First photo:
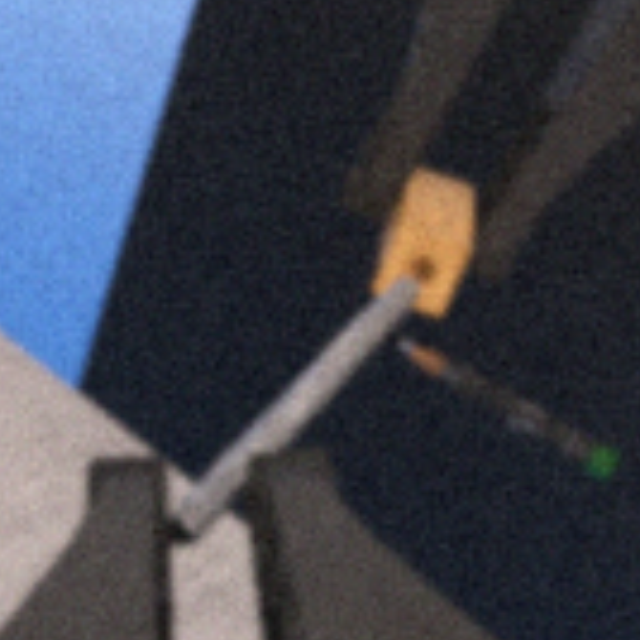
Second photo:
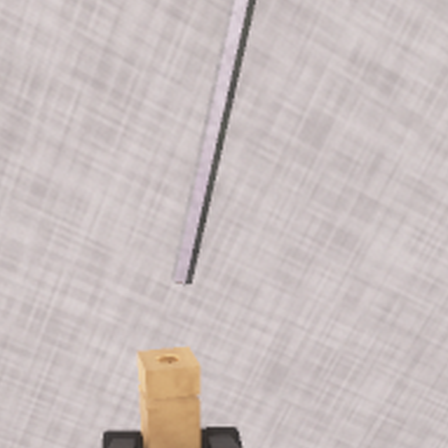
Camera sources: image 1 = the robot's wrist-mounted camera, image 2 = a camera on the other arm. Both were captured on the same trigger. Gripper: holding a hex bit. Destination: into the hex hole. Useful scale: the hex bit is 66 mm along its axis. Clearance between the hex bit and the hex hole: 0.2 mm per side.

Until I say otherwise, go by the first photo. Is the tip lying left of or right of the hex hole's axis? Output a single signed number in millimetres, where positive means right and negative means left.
-1.4

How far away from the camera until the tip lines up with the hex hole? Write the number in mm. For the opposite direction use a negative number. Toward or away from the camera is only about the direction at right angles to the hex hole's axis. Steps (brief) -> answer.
The first photo: tip at (408, 288), hex hole at (421, 270)
The second photo: tip at (180, 282), hex hole at (167, 358)
Let g be the gap along the axis, d the offset away from the first photo's camera, and s the offset to the right in the first photo
s ≈ -1.4 mm
In the first photo it looks 2.2 mm out along the axis: 0.36 g + 0.93 d + 0.01 s = 2.2
In the second photo it looks 12.1 mm out along the axis: 0.94 g + 0.32 d - 0.14 s = 12.1
Solving: g = 13.7 mm, d = -2.9 mm
=> 2.9

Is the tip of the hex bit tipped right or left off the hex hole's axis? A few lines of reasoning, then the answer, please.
Tip at (408, 288)
50 mm back along its center line: (250, 456)
If it were straight, that would be at (379, 491)
The difference has a component of 132.8 px left
At about 10.59 px/mm, that's 132.8 / 10.59 = 12.5 mm
Its back end leans asin(12.5 / 50) = 14° that way, so its tip points right
=> Right

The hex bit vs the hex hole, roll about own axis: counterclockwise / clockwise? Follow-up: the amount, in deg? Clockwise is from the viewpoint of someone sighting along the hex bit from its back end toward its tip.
Can't tell exactly from this view: probably between 2° clockwise and 41° counterclockwise. A closer look or another angle would help.

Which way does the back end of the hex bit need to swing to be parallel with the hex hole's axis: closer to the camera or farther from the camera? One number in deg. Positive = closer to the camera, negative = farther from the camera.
-1

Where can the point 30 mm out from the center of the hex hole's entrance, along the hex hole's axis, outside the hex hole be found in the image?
(409, 367)

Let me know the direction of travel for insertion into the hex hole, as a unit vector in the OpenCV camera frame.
[0.22, -0.53, 0.82]

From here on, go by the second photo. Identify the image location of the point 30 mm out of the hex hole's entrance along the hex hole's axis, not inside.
(162, 172)

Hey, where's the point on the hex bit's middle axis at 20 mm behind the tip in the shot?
(210, 149)

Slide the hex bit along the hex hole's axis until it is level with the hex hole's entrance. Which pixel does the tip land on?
(182, 362)

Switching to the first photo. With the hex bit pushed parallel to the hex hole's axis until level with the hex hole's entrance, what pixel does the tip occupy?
(413, 248)

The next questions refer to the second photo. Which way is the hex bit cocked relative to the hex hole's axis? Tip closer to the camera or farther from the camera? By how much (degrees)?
5° closer
